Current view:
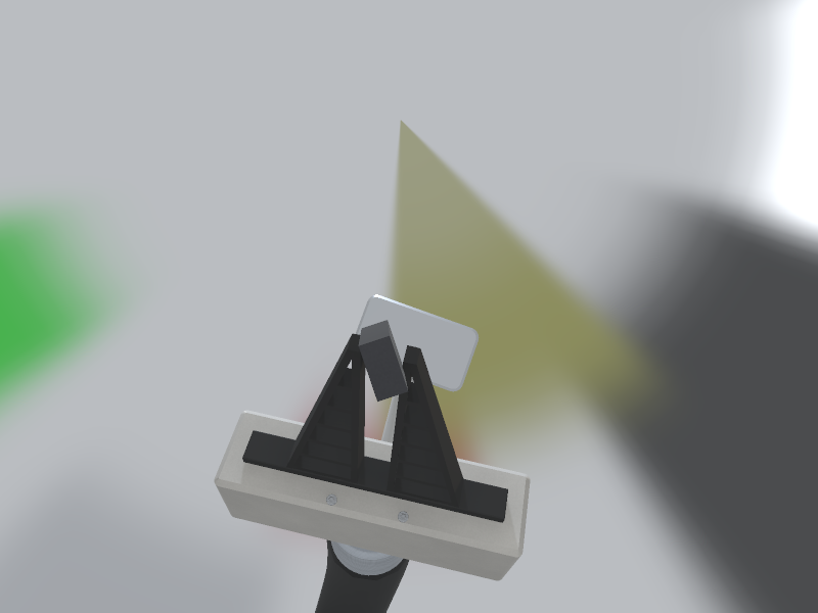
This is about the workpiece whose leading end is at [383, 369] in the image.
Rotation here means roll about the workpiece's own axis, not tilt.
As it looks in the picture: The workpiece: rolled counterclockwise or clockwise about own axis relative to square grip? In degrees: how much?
30° counterclockwise
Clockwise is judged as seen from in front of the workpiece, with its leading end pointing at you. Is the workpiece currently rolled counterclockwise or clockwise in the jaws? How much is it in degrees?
30° counterclockwise
